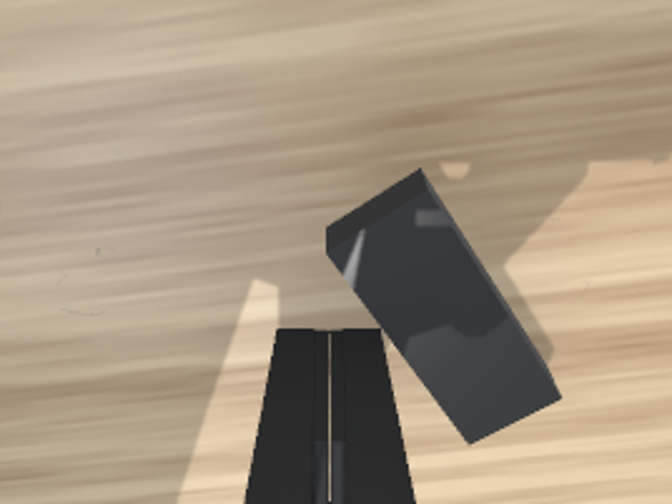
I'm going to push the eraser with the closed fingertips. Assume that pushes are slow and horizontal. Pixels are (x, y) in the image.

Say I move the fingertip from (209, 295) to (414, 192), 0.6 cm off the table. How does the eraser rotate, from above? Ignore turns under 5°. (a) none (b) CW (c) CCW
b
